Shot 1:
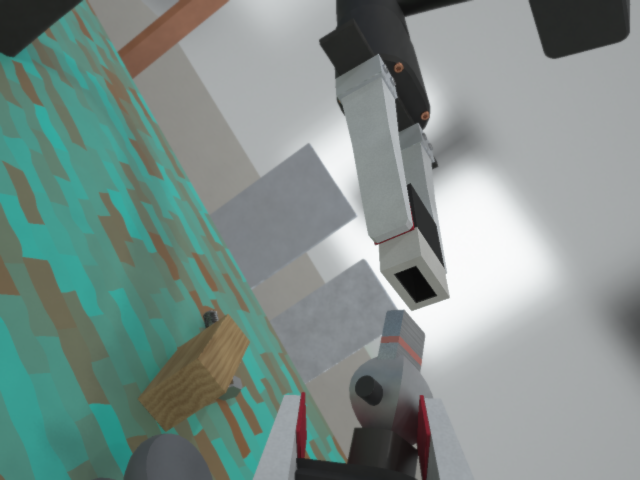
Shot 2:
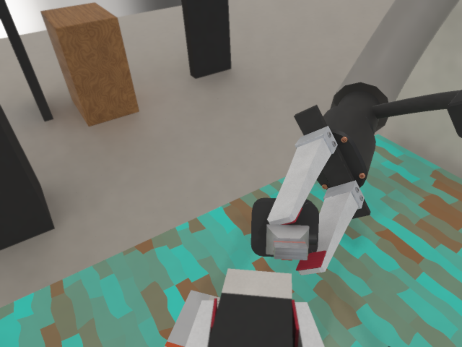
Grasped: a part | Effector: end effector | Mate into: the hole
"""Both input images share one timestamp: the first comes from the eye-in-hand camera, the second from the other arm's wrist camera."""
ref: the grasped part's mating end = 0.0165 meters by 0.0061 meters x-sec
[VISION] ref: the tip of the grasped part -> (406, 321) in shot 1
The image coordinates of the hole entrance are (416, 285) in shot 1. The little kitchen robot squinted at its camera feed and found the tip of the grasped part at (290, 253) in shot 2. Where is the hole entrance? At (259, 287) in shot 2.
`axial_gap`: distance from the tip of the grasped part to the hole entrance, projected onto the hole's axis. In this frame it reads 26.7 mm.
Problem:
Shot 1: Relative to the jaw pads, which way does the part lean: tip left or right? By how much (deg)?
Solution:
Right, 12°
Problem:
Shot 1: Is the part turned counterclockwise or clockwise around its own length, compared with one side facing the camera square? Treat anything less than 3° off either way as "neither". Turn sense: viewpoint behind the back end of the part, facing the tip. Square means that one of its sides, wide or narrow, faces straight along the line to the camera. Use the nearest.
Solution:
Counterclockwise
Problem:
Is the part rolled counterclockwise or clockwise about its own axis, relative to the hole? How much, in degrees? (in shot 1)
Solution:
Clockwise, 1°
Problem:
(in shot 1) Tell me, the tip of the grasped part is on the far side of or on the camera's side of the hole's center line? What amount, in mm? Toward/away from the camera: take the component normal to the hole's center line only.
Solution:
Camera's side, 13.0 mm
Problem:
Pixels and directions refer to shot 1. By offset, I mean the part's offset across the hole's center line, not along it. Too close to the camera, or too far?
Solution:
Too close.
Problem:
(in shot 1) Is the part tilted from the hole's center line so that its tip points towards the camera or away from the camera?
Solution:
Towards
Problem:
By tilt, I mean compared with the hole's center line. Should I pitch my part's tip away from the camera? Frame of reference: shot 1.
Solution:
Yes.
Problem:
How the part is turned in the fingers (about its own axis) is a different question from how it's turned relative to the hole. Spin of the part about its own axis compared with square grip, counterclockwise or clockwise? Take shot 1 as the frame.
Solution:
Counterclockwise
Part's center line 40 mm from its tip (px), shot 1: (385, 449)
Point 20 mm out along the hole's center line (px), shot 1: (421, 328)
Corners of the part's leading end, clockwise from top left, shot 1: (387, 310), (404, 309), (424, 333), (408, 333)
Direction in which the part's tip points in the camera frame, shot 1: [0.23, -0.80, 0.55]
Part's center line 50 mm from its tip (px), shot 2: (284, 229)
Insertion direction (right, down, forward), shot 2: [-0.13, 0.37, -0.92]
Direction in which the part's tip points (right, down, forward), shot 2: [-0.07, 0.10, -0.99]
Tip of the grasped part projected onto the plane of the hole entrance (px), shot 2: (291, 289)
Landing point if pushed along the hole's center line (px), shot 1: (400, 262)
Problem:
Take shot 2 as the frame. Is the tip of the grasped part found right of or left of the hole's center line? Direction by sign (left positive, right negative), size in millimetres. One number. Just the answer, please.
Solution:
-13.8
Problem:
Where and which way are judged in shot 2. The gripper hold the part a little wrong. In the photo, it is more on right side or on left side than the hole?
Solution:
Right side
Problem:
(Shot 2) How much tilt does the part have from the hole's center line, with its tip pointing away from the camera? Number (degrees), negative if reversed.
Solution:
-16
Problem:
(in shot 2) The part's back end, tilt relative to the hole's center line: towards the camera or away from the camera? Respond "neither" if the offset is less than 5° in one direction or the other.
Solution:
Away
